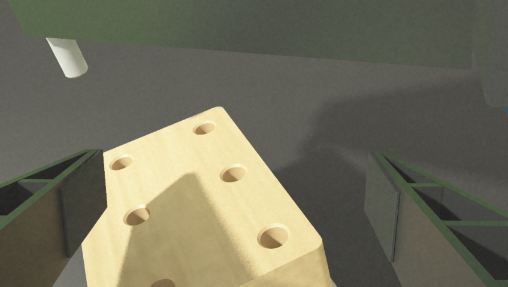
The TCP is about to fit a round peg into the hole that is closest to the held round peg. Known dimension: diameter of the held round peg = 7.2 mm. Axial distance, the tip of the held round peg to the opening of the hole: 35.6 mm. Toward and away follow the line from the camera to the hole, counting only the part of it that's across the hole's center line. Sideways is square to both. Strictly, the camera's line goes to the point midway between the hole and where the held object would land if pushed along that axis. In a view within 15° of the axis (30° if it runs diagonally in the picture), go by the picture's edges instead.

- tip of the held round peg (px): (77, 72)
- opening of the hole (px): (121, 162)
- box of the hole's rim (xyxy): [111, 155, 131, 169]
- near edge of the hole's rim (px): (123, 167)
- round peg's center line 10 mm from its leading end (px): (63, 43)
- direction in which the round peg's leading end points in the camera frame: [0.23, 0.78, 0.58]
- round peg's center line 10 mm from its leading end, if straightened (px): (63, 43)
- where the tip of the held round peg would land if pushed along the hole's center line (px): (121, 162)
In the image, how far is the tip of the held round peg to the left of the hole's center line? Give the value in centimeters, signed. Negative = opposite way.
0.00
